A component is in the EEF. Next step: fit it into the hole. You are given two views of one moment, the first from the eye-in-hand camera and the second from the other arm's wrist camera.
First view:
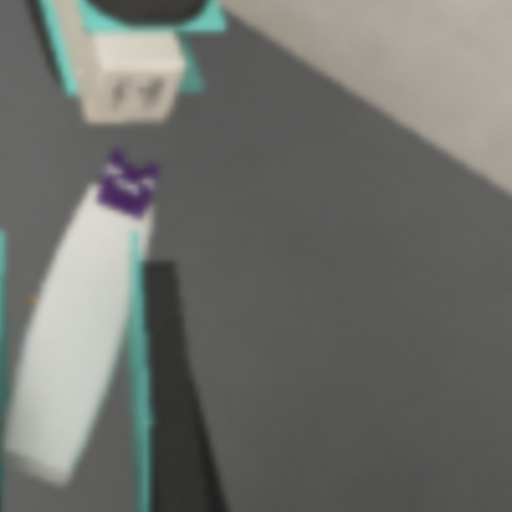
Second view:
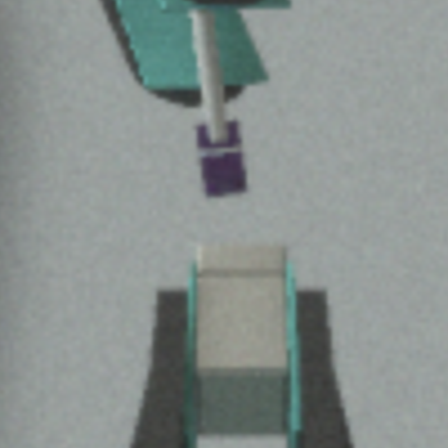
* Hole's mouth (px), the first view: [136, 95]
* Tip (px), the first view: [129, 173]
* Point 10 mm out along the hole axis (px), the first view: [157, 161]
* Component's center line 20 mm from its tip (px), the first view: [89, 295]
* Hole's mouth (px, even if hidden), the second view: [241, 276]
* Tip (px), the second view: [225, 186]
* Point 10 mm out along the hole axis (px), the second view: [241, 228]
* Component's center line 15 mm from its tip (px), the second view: [212, 87]
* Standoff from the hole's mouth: 13.0 mm
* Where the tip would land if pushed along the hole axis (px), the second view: [224, 246]
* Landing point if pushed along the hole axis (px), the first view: [103, 85]

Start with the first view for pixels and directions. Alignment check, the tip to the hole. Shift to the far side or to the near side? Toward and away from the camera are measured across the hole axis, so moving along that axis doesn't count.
Far side

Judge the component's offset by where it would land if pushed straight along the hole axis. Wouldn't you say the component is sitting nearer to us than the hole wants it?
Yes

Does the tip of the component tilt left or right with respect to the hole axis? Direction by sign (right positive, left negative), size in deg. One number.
22.1

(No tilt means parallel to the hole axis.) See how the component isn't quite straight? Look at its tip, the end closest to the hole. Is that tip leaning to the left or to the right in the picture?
Right

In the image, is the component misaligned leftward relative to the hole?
Yes

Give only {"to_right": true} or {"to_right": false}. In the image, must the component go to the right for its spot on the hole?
{"to_right": true}

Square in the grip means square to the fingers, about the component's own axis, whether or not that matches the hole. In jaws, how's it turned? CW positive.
+17.2°

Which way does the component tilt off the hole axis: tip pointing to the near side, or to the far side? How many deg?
18.7° to the far side

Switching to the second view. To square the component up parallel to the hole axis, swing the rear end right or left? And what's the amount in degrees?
7.3° right

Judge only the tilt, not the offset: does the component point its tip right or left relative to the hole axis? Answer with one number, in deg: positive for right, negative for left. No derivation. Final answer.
7.3
